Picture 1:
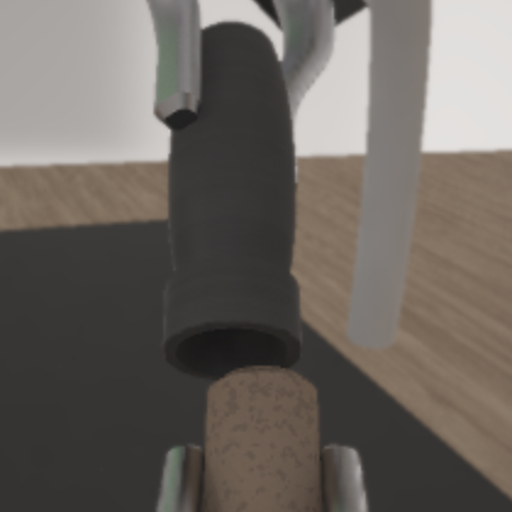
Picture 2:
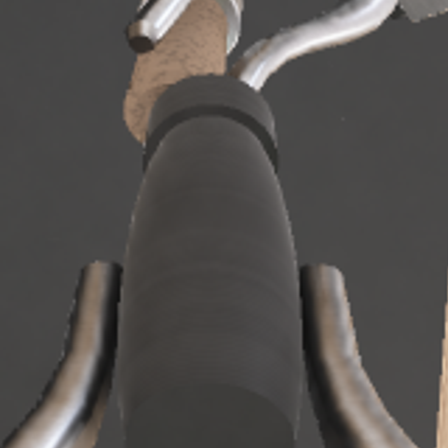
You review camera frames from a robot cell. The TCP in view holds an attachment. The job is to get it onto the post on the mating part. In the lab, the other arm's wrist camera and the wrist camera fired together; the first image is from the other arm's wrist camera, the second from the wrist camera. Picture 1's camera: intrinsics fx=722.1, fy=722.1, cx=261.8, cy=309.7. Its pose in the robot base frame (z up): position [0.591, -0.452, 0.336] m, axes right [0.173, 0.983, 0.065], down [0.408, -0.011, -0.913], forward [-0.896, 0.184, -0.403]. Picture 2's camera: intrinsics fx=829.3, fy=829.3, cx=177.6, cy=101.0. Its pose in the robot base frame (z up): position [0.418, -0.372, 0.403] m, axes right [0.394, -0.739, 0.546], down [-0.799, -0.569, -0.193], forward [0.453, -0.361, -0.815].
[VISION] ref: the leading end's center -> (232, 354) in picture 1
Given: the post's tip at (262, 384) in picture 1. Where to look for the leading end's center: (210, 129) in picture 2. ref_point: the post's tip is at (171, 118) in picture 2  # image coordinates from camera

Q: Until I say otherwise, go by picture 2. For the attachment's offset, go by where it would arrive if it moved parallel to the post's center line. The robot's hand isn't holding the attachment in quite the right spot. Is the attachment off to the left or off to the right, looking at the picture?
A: It's off to the right.

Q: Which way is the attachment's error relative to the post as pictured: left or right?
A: Right

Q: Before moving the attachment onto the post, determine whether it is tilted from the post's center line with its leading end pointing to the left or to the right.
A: left

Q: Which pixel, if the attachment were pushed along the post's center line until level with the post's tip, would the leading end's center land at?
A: (211, 121)

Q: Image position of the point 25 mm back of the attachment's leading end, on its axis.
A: (210, 208)

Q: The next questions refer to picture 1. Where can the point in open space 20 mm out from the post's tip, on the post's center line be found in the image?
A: (262, 286)

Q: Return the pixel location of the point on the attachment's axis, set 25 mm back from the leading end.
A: (232, 230)

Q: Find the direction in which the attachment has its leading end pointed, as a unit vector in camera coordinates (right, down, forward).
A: [0.02, 0.88, -0.48]

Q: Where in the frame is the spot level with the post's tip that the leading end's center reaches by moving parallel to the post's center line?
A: (232, 370)

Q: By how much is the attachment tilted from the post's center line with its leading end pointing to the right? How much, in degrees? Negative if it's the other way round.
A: +1.3
